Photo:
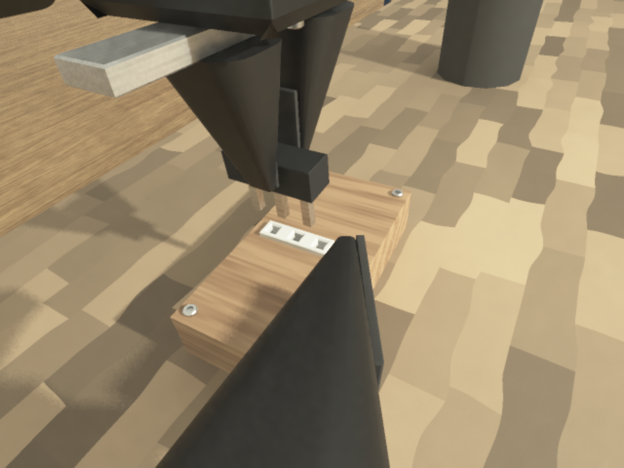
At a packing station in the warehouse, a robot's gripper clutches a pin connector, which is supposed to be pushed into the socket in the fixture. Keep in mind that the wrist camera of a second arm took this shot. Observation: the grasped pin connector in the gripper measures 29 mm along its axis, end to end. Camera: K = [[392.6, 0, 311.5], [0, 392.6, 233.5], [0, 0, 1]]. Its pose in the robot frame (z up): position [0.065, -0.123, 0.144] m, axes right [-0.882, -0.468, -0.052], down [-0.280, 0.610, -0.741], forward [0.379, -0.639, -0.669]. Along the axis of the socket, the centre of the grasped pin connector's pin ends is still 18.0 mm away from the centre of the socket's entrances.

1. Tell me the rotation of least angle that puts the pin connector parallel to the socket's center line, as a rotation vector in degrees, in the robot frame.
[2, -1, 0]
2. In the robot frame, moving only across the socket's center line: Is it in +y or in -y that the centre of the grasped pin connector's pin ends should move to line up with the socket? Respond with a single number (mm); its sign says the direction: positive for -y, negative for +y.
8
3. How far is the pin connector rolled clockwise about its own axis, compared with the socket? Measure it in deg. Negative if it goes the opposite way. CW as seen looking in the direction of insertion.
2
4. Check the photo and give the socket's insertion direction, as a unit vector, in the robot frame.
[0.00, 0.00, -1.00]
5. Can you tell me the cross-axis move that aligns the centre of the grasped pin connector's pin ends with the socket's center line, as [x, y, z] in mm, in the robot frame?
[0.3, -7.8, 0.0]
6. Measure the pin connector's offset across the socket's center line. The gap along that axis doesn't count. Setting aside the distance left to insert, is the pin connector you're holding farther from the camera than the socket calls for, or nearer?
Nearer
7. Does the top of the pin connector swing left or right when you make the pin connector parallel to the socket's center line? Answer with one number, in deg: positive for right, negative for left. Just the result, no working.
2
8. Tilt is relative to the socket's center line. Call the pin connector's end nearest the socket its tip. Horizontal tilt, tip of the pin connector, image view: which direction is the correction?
Left
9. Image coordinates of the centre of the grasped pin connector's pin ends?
(283, 215)
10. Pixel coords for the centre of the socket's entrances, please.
(296, 235)
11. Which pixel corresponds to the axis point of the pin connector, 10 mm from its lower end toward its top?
(280, 195)
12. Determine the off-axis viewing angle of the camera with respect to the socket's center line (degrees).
48
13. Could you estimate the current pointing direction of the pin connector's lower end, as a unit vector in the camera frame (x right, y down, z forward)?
[0.08, 0.72, 0.69]
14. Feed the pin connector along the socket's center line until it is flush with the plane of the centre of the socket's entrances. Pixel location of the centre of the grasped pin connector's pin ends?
(287, 247)
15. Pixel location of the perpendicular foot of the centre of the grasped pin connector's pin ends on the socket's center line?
(292, 204)
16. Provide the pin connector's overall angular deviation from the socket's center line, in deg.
2
